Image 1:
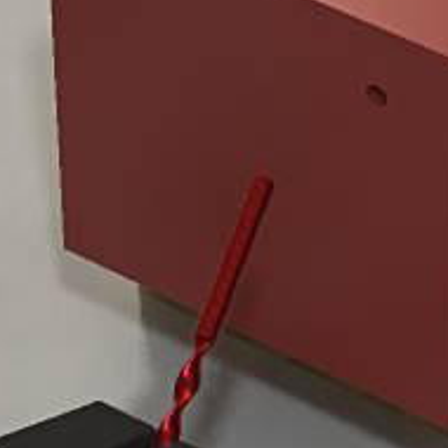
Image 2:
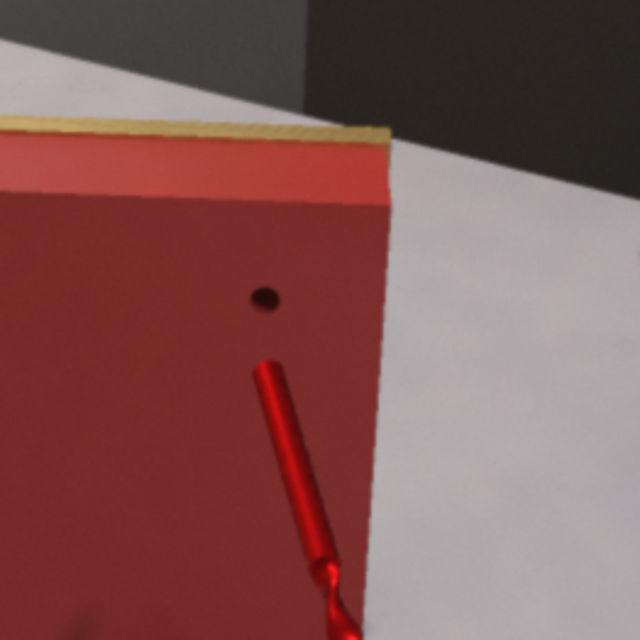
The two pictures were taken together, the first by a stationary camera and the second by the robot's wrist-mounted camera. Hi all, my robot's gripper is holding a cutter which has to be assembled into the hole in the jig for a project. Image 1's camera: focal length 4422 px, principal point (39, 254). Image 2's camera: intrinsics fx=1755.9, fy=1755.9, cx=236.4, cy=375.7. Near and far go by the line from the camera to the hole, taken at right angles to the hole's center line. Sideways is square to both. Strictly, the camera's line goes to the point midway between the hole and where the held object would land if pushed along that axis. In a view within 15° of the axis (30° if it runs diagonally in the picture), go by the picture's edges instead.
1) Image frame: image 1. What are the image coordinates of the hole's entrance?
(376, 95)
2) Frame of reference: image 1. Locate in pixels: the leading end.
(264, 181)
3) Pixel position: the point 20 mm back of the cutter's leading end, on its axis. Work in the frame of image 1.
(214, 312)
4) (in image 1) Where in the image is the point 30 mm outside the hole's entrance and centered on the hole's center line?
(248, 219)
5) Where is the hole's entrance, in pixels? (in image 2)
(265, 300)
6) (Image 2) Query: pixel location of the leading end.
(267, 369)
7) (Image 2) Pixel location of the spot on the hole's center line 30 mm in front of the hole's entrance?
(257, 427)
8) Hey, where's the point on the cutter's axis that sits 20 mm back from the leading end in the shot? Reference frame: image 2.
(313, 527)
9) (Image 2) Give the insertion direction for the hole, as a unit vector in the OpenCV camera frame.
[0.04, -0.45, 0.89]
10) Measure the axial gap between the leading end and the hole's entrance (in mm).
27.2
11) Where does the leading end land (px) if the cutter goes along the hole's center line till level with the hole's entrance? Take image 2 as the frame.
(272, 261)
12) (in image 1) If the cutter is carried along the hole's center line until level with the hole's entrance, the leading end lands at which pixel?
(380, 69)
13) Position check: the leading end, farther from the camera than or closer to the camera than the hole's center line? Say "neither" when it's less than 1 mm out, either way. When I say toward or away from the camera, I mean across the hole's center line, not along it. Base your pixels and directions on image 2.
Closer
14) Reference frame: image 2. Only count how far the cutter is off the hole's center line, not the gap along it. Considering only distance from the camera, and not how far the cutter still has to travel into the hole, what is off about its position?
It is too close to the camera
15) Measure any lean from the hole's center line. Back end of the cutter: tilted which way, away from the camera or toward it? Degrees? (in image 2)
Away from the camera, 20°
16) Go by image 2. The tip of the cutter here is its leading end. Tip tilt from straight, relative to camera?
20° toward the camera.
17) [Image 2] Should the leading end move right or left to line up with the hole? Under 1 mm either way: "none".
none
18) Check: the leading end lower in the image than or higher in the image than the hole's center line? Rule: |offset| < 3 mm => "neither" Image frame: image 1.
neither
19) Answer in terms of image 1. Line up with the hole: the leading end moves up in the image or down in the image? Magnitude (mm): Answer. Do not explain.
2.1 mm down
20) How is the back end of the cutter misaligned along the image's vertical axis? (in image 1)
Tilted down
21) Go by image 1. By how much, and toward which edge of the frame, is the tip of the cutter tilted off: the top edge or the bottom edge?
23° toward the top edge
